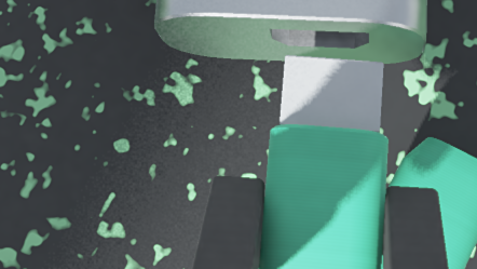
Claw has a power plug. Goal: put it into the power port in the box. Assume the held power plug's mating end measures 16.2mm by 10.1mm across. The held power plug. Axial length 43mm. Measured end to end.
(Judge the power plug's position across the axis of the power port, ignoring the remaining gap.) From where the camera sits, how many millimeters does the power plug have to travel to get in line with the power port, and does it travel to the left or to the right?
2.6 mm, to the left
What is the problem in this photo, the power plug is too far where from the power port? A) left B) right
B
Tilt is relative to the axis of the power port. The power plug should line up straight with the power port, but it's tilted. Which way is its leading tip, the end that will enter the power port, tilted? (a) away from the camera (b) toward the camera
b
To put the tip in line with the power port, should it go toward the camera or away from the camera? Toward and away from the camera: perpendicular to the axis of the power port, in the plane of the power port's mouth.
Away
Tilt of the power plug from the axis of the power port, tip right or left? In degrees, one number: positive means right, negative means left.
1
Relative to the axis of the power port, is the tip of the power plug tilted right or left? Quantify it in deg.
Right, 1°
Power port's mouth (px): (320, 39)
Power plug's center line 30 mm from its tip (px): (321, 247)
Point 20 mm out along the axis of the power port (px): (314, 155)
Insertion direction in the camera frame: [0.06, -0.94, 0.32]
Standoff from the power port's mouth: 5.0 mm
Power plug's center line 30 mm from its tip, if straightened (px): (325, 247)
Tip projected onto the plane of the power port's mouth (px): (335, 36)
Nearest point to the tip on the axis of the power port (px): (318, 67)
